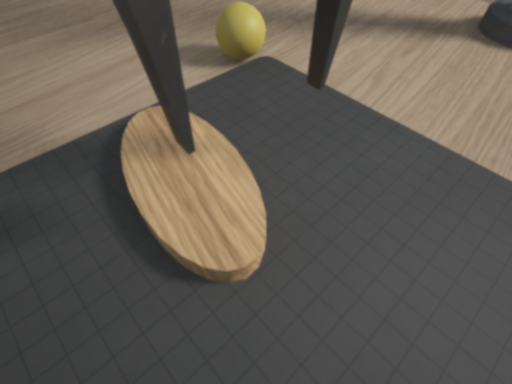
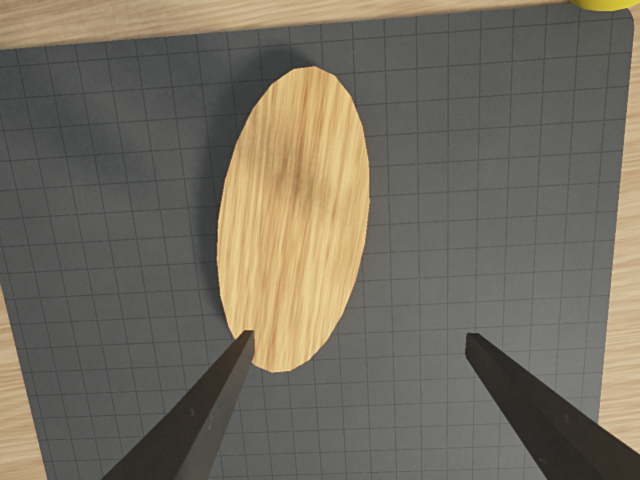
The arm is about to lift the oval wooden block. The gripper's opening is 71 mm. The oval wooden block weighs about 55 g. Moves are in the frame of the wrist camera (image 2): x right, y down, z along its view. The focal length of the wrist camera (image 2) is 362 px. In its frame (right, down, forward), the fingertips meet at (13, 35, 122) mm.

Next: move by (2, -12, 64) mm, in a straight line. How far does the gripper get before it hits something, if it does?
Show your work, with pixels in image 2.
Path of the gripper's tip: (359, 342) to (349, 282)
Height above the table: 57 mm to -9 mm
After 45 mm, a finger hits the oval wooden block at (274, 303).
Answer: About 45 mm

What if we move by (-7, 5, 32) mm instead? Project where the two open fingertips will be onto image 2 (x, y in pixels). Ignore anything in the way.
(251, 331) and (418, 333)

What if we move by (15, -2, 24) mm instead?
(301, 318) and (478, 320)

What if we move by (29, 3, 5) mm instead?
(338, 346) and (543, 348)

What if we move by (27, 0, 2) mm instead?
(333, 339) and (543, 342)
